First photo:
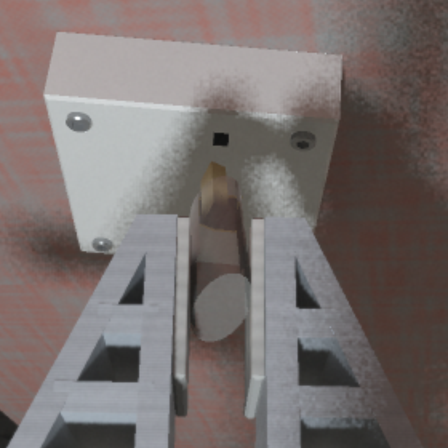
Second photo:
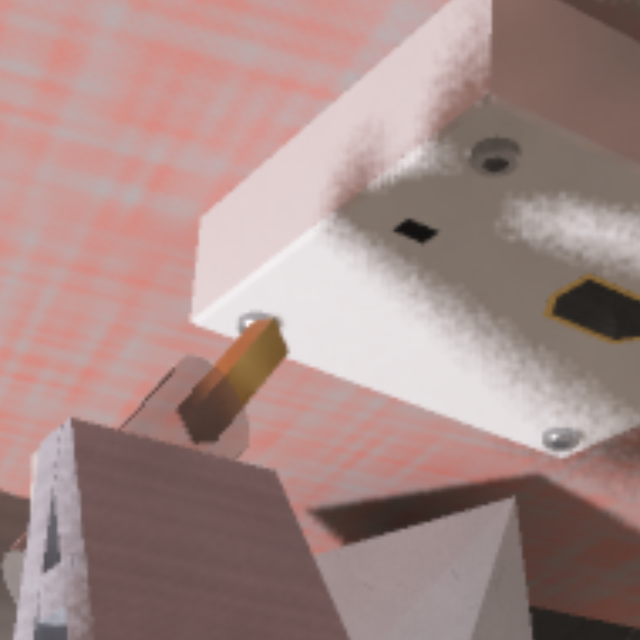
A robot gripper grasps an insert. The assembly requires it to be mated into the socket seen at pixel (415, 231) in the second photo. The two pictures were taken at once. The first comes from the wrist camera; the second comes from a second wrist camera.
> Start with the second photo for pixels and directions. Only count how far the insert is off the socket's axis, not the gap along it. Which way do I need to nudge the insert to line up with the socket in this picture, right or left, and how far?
Right, 13 mm
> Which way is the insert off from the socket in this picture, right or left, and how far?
Left, 13 mm
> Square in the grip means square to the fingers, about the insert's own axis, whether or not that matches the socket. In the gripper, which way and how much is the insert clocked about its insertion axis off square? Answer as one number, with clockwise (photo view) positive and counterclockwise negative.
25°
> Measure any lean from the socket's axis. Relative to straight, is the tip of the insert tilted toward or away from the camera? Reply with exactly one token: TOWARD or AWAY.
AWAY
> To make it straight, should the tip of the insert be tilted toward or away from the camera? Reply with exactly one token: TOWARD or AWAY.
TOWARD
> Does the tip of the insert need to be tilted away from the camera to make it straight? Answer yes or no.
no
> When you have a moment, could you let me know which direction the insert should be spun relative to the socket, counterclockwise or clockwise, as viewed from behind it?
Counterclockwise
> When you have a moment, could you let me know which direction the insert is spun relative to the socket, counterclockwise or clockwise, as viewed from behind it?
Clockwise
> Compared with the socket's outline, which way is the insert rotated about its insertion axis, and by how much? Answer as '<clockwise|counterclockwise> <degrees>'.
clockwise 24
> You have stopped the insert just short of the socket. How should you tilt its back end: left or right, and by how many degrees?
Right, 23°
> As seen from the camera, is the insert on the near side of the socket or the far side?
near
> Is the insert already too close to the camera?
Yes
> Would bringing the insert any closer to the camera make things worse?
Yes
